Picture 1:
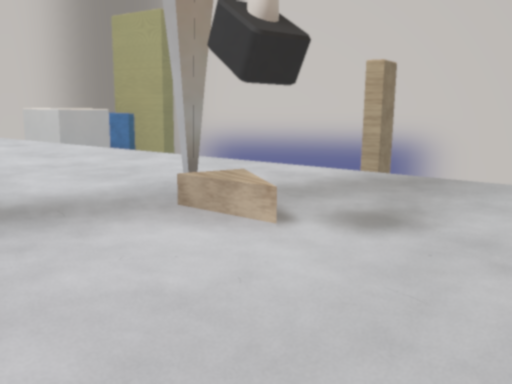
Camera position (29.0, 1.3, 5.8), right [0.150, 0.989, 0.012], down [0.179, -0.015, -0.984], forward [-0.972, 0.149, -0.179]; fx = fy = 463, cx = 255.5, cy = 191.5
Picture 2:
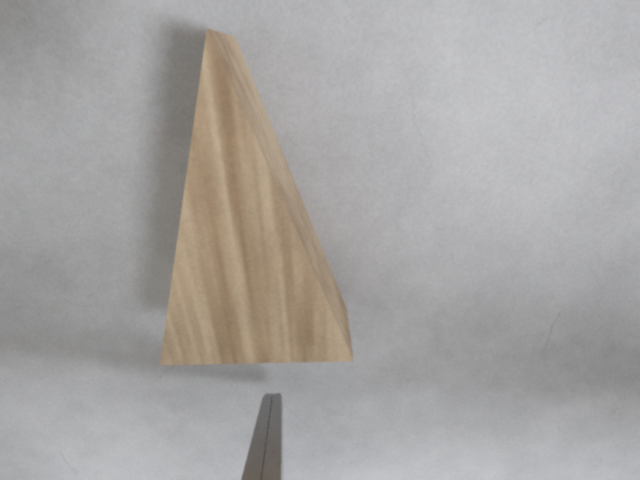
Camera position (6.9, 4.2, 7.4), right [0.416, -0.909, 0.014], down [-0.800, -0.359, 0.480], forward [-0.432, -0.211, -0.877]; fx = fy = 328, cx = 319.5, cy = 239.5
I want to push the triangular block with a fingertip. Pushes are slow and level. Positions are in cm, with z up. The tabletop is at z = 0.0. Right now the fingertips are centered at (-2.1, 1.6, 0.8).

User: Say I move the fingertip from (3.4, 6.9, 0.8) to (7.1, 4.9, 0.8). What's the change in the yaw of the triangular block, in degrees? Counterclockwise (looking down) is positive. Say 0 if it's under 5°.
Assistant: -15
